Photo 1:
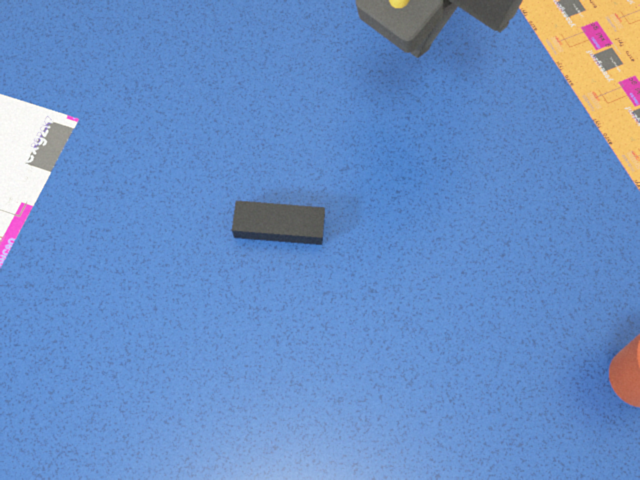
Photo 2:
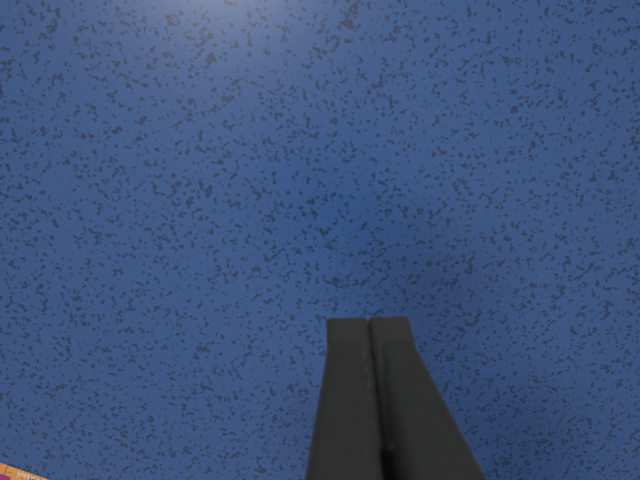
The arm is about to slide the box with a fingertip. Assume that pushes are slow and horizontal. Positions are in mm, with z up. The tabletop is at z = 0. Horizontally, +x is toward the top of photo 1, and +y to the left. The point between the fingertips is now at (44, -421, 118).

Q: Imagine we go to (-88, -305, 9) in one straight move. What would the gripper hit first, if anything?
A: The box
